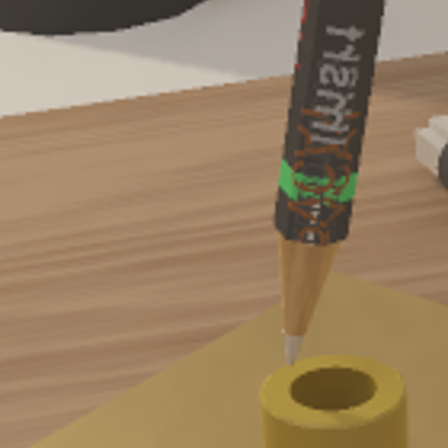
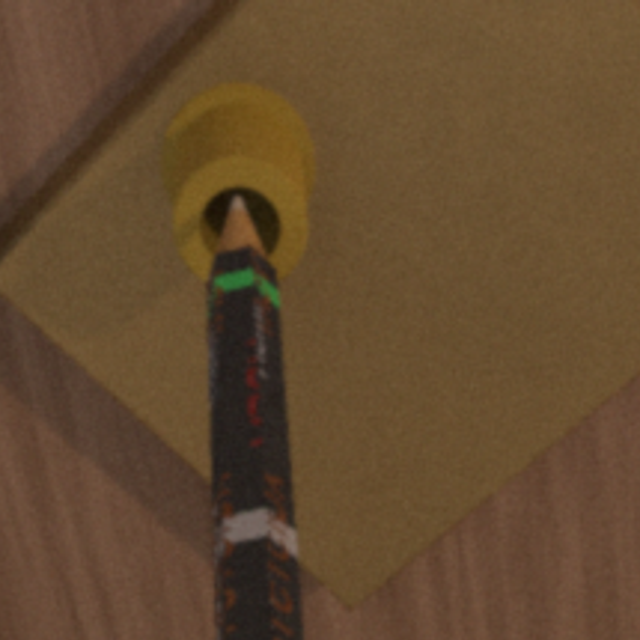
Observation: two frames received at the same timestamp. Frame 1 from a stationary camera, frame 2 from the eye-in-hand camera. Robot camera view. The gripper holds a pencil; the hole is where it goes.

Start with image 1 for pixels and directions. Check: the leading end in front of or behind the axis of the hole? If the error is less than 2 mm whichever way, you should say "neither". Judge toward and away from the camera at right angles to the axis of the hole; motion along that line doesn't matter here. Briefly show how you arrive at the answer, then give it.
Image 1: leading end at [290, 363], hole at [332, 388]
Image 2: leading end at [237, 200], hole at [240, 228]
Let g be the gap along the axis, d the offset away from image 1's camera, and s the offset to the right in image 1
s ≈ -5.0 mm
In image 1 it looks 3.2 mm out along the axis: 0.87 g + 0.5 d + 0.01 s = 3.2
In image 2 it looks -0.3 mm across the axis (right is positive): 1.0 d - 0.09 s = -0.3
Solving: g = 4.2 mm, d = -0.8 mm
So: neither
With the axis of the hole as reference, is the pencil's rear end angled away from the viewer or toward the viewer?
Away
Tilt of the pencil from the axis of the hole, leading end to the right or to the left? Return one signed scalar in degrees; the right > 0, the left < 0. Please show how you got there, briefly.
Leading end at [290, 363]
30 mm back along its center line: [325, 129]
If it were straight, that would be at [275, 131]
The difference has a component of 49.6 px to the right
At about 8.87 px/mm, that's 49.6 / 8.87 = 5.6 mm
Its rear end leans asin(5.6 / 30) = 11° that way, so its leading end points to the left
So: -11
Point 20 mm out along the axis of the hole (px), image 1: [325, 239]
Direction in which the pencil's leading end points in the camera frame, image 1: [-0.11, 0.90, 0.43]
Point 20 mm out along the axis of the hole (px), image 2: [241, 287]
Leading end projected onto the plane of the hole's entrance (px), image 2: [237, 188]
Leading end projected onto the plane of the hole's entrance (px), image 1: [291, 393]
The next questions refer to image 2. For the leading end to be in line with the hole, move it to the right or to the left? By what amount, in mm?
0.3 mm right
